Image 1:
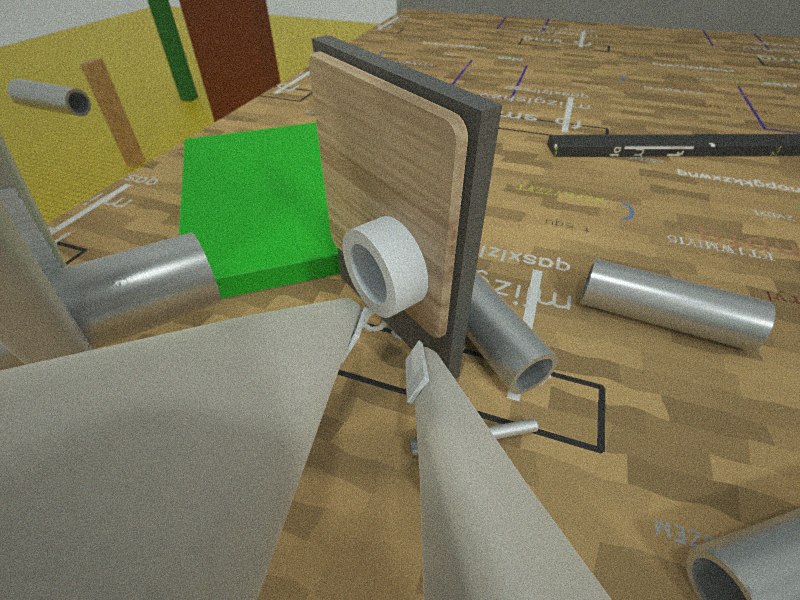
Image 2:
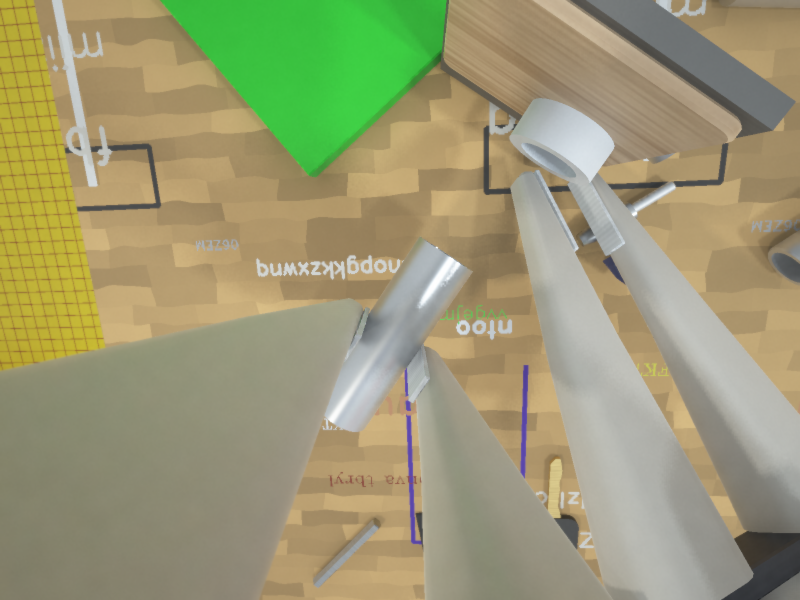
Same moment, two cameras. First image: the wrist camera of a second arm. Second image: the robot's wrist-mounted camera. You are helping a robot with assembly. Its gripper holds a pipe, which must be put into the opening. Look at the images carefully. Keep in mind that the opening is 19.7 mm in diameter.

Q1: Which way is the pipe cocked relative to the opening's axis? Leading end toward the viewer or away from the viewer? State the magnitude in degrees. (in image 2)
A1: Away, 4°

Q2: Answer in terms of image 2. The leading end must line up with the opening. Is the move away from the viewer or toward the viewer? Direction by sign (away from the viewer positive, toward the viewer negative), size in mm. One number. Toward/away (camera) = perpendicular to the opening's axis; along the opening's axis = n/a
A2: 16

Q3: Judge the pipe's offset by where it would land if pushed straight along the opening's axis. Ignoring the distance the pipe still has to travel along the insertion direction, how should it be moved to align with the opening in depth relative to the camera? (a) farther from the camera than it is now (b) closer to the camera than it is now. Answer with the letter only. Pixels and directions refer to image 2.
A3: a

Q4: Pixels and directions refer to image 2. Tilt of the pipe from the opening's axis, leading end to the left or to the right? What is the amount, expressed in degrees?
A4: Right, 1°

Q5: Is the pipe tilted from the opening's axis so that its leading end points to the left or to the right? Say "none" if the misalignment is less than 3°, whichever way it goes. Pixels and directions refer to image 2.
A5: none
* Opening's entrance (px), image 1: (367, 274)
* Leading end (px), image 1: (206, 269)
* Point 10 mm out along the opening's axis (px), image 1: (339, 288)
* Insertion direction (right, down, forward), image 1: [0.80, -0.41, 0.43]
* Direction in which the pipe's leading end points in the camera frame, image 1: [0.81, -0.36, 0.46]
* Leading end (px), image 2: (446, 253)
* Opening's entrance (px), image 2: (548, 160)
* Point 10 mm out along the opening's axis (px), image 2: (529, 188)
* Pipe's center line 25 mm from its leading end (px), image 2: (400, 321)
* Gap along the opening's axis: 40 mm
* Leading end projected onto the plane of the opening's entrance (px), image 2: (525, 131)
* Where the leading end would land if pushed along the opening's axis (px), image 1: (342, 216)
